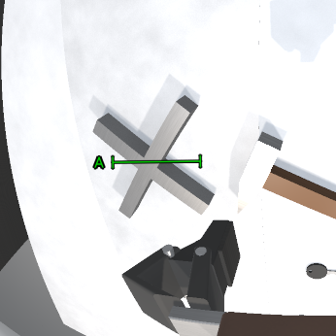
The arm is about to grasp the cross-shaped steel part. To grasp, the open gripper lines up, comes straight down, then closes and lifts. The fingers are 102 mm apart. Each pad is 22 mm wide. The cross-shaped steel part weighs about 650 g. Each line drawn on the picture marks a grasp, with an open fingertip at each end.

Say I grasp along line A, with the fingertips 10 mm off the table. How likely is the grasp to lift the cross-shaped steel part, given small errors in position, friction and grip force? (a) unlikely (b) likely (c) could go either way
b
